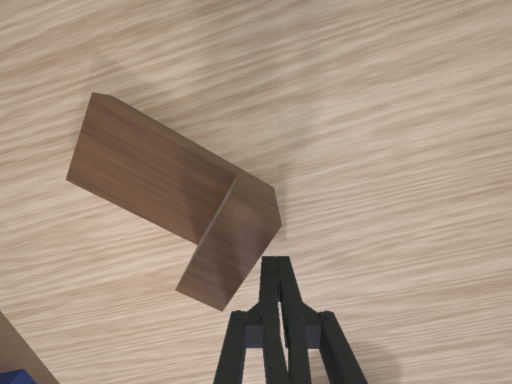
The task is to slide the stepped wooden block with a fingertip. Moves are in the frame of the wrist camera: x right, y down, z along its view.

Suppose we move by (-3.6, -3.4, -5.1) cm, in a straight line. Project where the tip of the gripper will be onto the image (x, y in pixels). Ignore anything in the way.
(210, 230)

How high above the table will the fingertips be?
5.4 cm

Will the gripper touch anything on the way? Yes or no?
Yes
